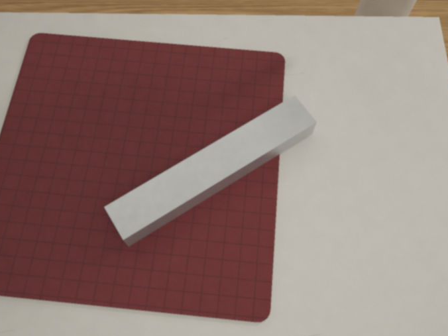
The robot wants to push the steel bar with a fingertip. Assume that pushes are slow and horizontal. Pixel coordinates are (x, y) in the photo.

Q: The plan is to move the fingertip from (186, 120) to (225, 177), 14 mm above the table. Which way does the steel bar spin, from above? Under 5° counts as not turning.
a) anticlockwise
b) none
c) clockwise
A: c
